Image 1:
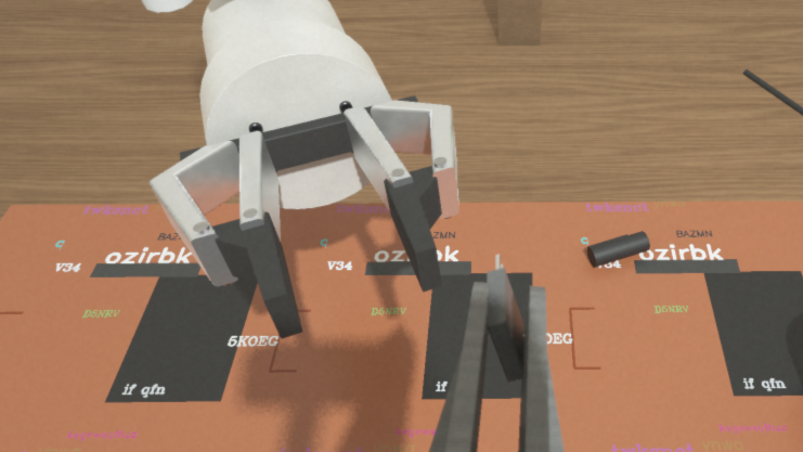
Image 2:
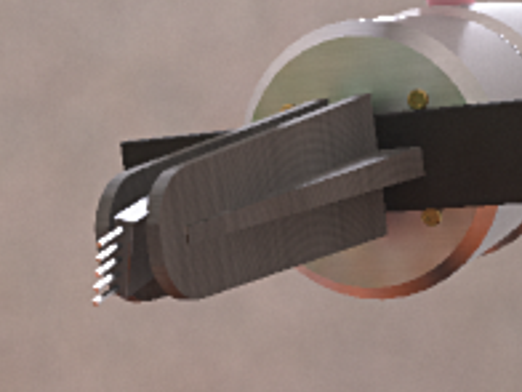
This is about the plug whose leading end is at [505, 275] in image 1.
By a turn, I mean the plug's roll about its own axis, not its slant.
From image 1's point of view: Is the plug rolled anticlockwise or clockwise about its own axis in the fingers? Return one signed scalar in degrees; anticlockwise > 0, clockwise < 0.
19.3

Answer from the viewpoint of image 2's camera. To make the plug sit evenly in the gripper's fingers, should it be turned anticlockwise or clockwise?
Anticlockwise

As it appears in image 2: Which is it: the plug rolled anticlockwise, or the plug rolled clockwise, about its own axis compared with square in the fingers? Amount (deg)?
19.3° clockwise

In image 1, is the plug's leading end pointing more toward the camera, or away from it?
Away
